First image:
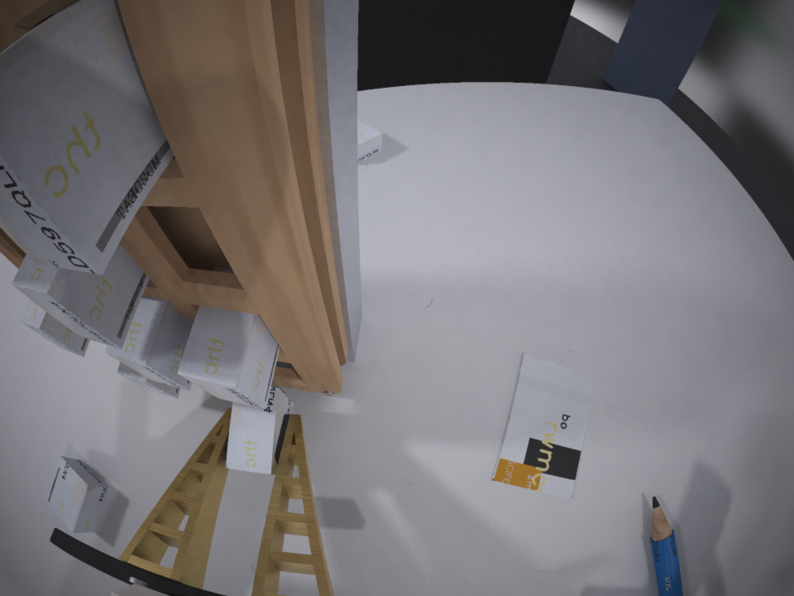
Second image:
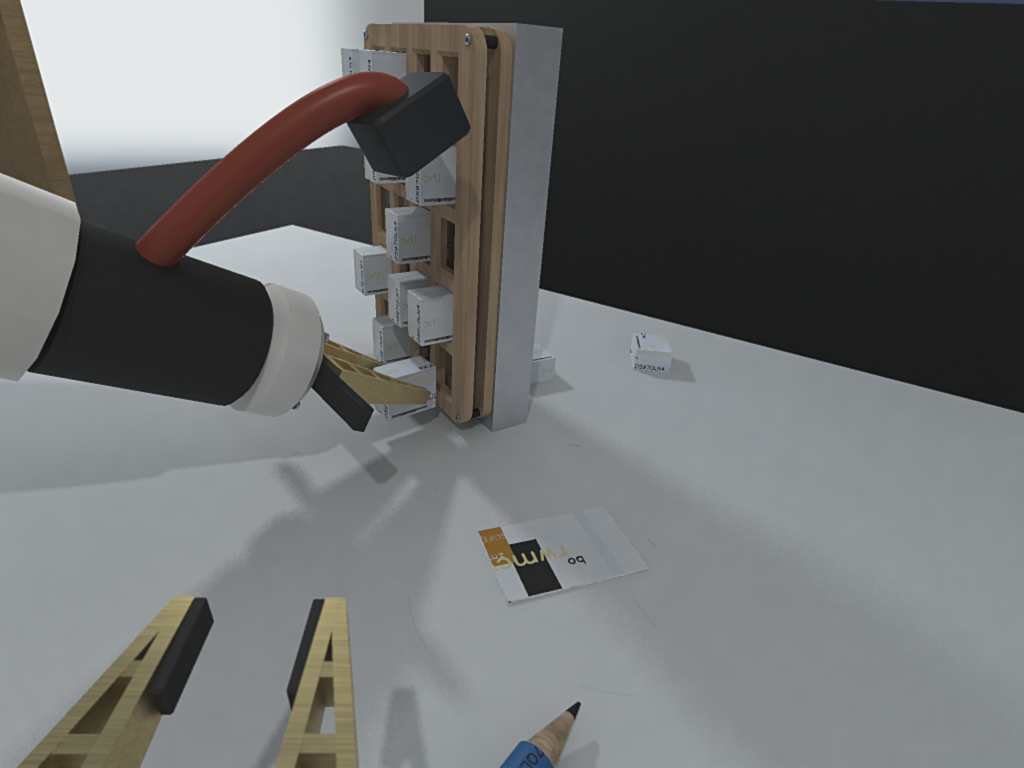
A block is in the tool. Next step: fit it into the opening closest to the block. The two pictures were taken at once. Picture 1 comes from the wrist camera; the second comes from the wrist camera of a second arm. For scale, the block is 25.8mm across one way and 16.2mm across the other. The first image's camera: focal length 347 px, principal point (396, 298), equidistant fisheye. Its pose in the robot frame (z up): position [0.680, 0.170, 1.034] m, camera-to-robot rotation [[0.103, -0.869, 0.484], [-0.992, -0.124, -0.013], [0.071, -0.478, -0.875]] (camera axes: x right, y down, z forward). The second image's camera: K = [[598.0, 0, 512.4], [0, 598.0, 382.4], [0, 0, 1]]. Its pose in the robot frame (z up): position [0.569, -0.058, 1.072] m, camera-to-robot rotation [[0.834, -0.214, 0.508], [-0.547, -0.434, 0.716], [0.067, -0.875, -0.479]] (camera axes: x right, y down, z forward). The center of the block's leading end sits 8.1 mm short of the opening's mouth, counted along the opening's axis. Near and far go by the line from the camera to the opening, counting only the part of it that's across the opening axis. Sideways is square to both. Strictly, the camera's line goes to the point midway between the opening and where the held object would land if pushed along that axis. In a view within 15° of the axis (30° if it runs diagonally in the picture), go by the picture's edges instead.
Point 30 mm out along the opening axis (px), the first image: (257, 450)
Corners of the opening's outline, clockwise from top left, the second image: (436, 345), (450, 357), (449, 399), (436, 386)

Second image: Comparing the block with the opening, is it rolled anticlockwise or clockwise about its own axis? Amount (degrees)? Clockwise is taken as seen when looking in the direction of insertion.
0.0°
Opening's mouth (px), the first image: (273, 371)
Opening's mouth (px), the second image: (443, 372)
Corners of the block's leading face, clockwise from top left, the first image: (235, 383), (278, 387), (293, 402), (257, 399)
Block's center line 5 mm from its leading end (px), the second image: (420, 383)
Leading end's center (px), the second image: (428, 381)
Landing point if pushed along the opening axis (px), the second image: (441, 378)
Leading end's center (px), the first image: (266, 394)

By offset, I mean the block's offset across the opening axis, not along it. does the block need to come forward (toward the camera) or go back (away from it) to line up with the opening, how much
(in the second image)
forward, 5 mm

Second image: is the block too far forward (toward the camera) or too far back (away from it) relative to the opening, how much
too far back, 5 mm

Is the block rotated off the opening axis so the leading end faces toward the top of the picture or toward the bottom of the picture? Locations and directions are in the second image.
Up

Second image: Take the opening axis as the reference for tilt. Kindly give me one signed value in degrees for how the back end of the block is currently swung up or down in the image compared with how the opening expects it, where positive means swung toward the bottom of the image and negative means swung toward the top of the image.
+2.7°

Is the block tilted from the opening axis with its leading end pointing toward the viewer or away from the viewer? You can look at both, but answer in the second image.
Away

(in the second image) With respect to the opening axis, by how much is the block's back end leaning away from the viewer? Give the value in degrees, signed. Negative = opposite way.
-5.2
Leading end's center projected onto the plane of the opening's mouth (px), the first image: (271, 374)
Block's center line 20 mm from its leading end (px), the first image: (261, 445)
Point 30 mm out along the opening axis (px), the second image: (394, 383)
